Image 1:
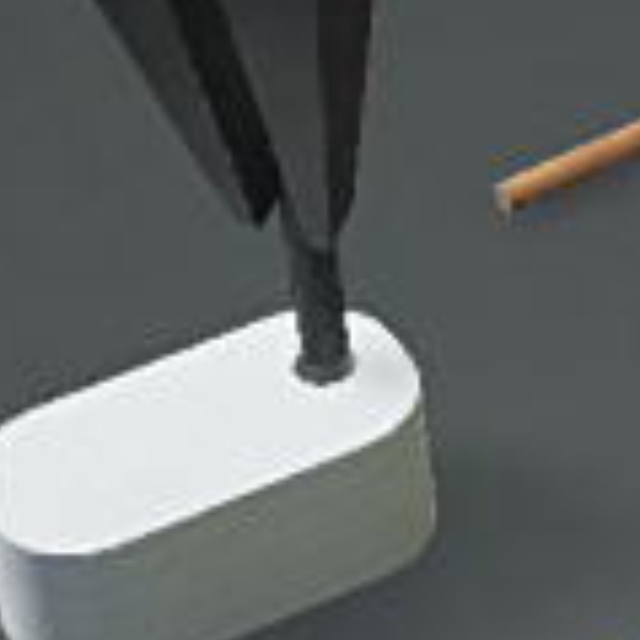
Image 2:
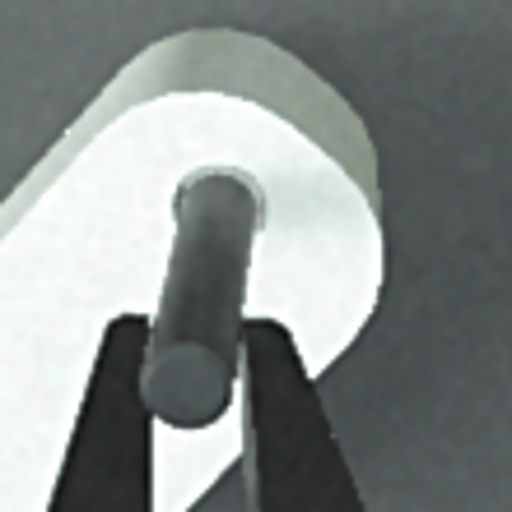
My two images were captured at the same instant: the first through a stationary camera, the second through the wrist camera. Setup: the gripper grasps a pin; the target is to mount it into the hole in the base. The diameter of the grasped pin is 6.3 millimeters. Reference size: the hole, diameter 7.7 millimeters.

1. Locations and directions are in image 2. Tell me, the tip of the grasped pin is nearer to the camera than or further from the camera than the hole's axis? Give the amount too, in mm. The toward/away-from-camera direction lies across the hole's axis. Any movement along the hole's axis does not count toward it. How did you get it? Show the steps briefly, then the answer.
Image 2: tip at (219, 207), hole at (219, 209)
Image 1: tip at (326, 354), hole at (324, 364)
Let g be the gap along the axis, d the offset away from image 2's camera, and s the offset to the right in image 2
s ≈ 0.0 mm
In image 2 it looks -0.2 mm out along the axis: 0.35 g + 0.94 d = -0.2
In image 1 it looks 1.2 mm out along the axis: 0.78 g - 0.5 d - 0.39 s = 1.2
Solving: g = 1.1 mm, d = -0.6 mm
Final answer: 0.6 mm nearer
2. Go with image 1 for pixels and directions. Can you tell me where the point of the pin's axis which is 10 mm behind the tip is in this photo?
(316, 289)
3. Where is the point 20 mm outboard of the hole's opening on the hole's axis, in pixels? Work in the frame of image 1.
(306, 232)
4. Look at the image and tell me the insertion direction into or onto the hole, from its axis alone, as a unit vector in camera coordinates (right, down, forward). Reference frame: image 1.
[0.12, 0.89, 0.44]
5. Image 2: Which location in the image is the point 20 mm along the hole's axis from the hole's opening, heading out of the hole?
(203, 302)
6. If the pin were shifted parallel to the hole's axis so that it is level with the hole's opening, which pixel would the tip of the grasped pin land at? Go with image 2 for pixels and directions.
(220, 202)
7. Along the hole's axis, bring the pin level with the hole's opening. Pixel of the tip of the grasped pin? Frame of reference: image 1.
(326, 361)
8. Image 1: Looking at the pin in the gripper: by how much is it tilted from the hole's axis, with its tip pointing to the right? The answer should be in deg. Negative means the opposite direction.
0
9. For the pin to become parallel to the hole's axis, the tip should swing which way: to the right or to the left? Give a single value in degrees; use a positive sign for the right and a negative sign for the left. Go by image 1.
0
